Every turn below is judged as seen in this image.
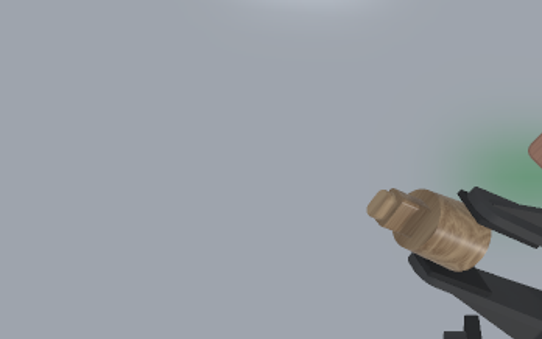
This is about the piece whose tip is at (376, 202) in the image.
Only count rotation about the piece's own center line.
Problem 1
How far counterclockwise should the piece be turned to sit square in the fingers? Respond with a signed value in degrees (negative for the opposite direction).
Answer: -6
